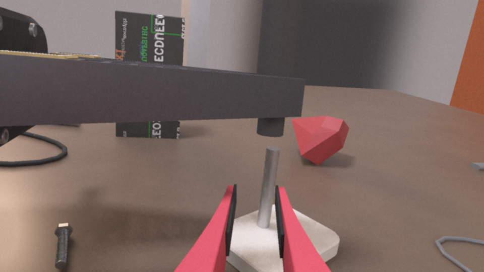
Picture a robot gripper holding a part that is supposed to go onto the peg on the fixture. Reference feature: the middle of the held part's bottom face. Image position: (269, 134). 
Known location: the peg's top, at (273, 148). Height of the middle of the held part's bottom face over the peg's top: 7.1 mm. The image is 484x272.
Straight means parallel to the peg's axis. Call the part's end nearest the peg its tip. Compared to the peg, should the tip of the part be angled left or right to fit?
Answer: Left.
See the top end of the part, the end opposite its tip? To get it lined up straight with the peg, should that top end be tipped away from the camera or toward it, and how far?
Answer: Toward the camera, 5 degrees.
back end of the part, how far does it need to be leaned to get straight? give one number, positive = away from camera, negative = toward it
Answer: -5°
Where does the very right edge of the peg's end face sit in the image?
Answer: (280, 149)
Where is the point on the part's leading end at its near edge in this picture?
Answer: (269, 136)
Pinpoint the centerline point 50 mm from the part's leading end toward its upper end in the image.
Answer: (282, 12)
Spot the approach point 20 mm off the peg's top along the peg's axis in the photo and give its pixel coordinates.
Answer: (279, 104)
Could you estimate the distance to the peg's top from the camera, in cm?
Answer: 15.6 cm
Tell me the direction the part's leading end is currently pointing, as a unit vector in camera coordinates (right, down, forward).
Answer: [-0.08, 0.98, 0.20]
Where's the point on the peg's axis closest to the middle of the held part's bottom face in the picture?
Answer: (275, 132)
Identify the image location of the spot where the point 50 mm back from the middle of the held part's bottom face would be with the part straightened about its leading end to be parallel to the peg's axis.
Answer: (285, 11)
